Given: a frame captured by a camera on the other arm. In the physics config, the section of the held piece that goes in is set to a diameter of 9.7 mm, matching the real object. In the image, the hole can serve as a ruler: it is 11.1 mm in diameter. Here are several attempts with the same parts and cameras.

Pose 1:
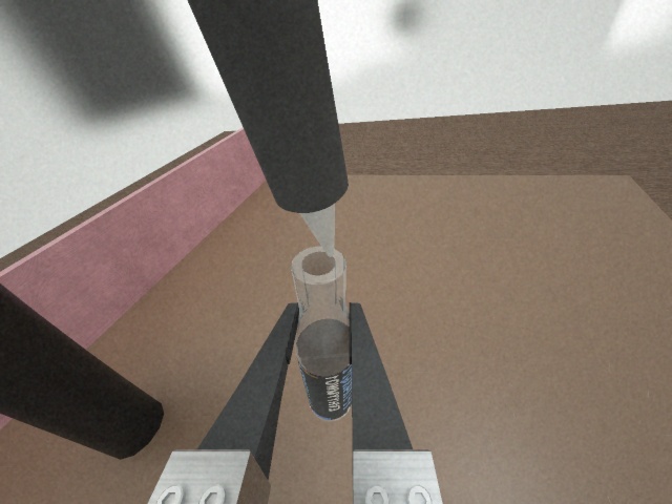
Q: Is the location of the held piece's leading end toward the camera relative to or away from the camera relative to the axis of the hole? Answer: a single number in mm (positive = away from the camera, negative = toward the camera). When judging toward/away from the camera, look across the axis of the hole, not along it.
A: -8.6
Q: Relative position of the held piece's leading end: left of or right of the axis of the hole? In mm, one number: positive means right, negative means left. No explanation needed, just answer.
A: 3.8
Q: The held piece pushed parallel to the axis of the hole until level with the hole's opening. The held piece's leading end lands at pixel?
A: [332, 281]
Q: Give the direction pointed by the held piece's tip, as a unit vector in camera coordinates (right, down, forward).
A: [0.14, 0.67, 0.73]

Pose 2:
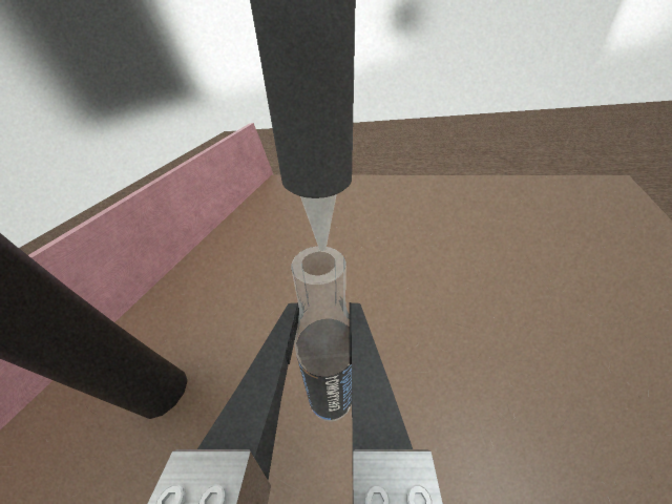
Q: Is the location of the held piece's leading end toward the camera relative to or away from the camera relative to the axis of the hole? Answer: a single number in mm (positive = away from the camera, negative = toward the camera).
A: -5.2
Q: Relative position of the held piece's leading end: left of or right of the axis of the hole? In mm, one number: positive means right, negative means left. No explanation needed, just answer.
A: 1.6
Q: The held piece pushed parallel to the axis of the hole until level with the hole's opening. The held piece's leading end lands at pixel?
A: [324, 274]
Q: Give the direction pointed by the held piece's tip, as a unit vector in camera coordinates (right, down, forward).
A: [-0.01, 0.75, 0.66]

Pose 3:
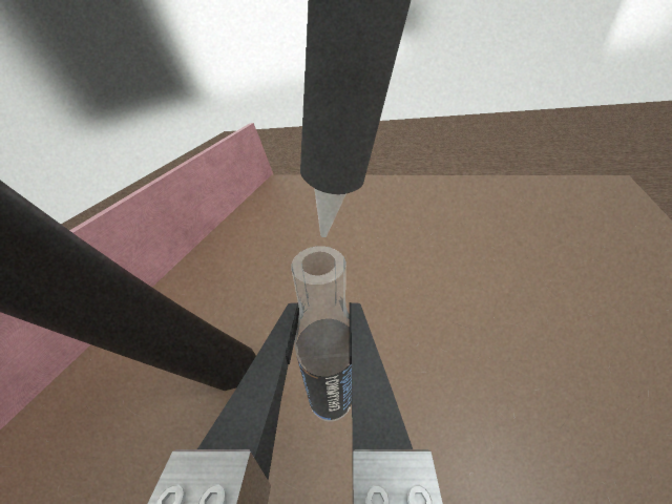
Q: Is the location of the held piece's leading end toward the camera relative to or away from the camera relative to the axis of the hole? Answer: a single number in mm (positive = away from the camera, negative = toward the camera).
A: 1.8
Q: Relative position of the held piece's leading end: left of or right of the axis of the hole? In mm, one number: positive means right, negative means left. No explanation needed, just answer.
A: 2.3
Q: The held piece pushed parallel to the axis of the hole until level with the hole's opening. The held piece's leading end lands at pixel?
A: [325, 258]
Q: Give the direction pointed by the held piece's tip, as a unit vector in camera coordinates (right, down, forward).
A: [-0.18, 0.67, 0.72]

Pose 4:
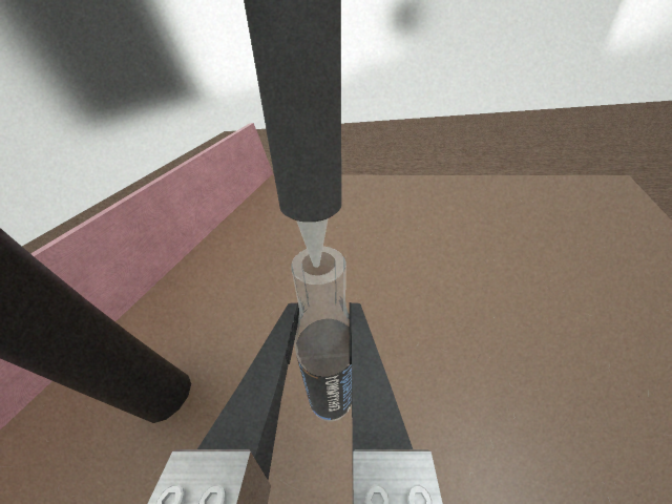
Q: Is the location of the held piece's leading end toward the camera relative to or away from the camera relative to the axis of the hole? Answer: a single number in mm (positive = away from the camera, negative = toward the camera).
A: -3.2
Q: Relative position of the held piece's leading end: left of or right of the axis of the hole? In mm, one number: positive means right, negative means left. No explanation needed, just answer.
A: -0.8
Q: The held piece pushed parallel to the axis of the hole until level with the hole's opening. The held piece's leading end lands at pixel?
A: [316, 270]
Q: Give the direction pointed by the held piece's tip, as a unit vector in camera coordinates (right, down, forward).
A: [-0.02, 0.78, 0.62]

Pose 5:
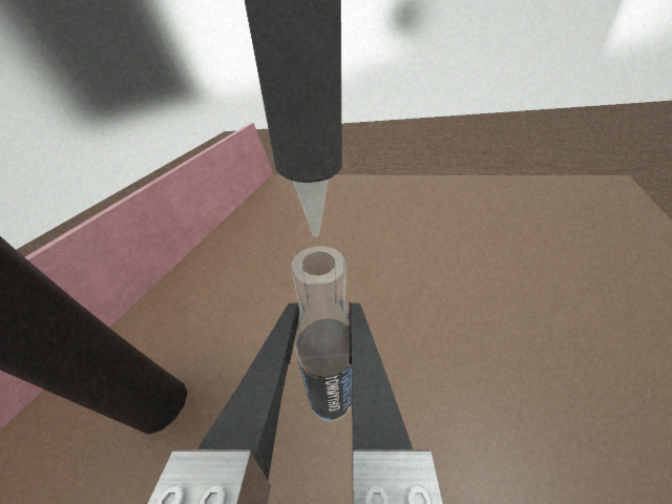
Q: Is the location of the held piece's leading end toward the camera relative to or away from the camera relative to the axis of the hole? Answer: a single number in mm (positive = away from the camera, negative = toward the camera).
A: 0.0
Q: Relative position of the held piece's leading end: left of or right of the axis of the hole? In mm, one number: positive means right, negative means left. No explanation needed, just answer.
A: 0.0
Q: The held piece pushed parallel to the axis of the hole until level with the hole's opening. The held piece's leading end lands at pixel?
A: [318, 262]
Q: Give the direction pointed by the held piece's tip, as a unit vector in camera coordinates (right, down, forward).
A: [-0.01, 0.75, 0.66]

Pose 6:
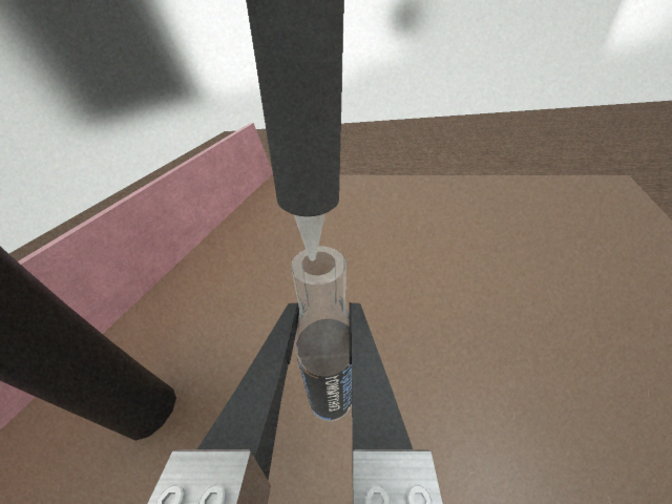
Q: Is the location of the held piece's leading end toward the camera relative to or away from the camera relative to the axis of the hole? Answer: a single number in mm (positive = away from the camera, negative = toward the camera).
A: -1.3
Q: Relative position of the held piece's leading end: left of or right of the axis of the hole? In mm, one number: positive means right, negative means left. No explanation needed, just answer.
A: -1.8
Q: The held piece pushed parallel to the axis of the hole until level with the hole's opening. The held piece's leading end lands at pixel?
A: [313, 266]
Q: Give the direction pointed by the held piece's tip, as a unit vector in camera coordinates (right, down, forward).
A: [-0.05, 0.76, 0.65]

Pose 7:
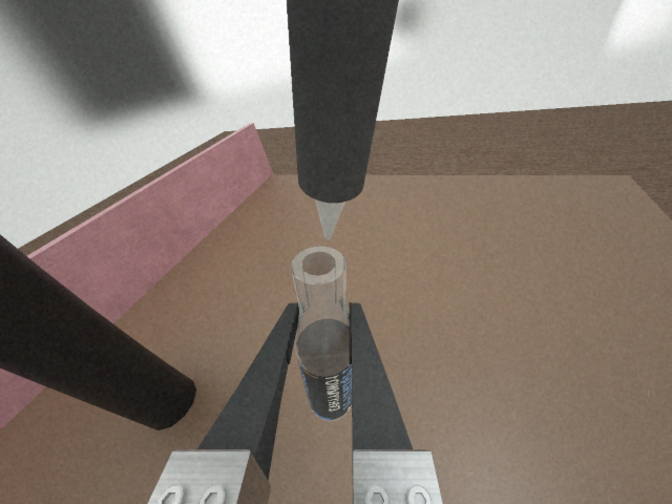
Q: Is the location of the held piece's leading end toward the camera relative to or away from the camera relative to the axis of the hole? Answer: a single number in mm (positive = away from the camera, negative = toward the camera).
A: 1.3
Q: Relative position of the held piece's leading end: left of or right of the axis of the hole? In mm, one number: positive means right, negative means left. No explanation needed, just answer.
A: 3.5
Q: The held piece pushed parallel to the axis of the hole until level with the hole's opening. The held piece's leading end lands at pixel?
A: [329, 259]
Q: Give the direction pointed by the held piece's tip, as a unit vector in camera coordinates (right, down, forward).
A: [-0.11, 0.60, 0.79]

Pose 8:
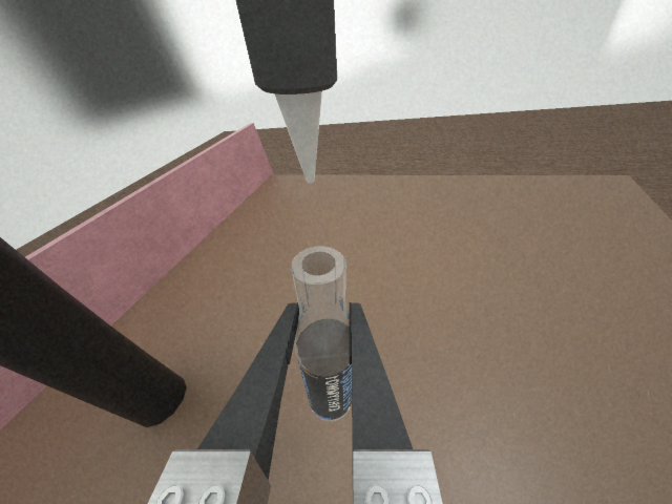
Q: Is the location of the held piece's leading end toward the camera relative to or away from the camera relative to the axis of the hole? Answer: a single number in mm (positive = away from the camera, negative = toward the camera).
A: 0.0
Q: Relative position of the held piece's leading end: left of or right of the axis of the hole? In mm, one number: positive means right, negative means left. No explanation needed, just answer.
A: -0.1
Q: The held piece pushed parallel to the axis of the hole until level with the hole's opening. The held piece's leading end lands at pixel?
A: [318, 263]
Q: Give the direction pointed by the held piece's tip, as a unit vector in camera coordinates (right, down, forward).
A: [0.02, 0.74, 0.68]
